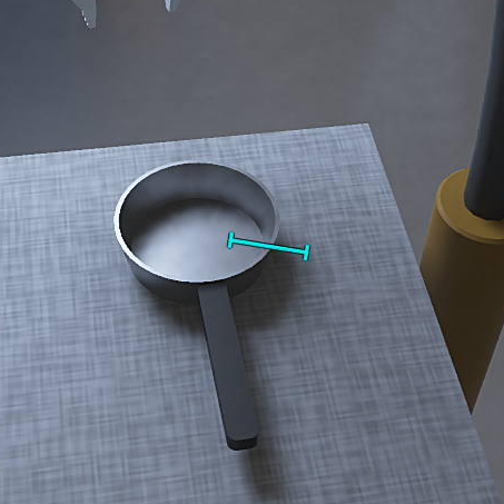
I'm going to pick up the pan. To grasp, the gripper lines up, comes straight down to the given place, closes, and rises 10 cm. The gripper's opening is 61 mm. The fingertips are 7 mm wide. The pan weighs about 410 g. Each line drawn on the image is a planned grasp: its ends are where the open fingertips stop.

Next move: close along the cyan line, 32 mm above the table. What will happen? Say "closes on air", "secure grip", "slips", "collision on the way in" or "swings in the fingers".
swings in the fingers
